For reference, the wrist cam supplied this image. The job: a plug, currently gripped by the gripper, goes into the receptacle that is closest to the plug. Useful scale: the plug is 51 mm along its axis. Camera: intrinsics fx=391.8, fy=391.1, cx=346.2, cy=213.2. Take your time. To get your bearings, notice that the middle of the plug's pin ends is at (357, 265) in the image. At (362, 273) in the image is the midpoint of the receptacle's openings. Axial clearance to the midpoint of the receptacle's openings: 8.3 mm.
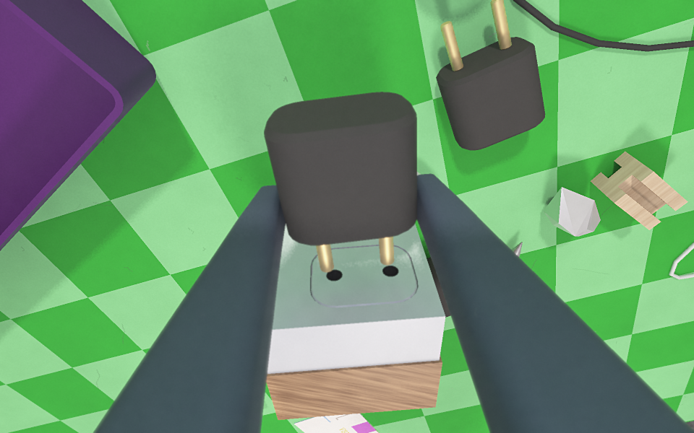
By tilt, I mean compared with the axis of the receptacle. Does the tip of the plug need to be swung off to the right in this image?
No.

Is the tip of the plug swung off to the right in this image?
Yes.

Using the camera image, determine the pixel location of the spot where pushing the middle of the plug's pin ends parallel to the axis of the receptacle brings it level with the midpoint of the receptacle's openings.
(358, 283)

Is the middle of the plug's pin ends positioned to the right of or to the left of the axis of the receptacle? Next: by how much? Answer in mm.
2 mm left

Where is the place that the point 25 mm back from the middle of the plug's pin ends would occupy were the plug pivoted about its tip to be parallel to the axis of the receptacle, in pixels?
(354, 199)

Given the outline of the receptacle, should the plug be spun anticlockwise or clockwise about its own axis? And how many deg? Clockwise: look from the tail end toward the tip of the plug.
0°

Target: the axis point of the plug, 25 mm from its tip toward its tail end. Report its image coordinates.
(349, 199)

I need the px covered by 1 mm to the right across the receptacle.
3.0

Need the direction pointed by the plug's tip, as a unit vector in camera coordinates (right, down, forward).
[0.10, 0.81, 0.58]

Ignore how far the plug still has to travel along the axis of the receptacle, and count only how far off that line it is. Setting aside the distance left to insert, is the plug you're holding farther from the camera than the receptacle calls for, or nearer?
Nearer

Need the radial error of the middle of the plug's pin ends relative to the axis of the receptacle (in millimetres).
5
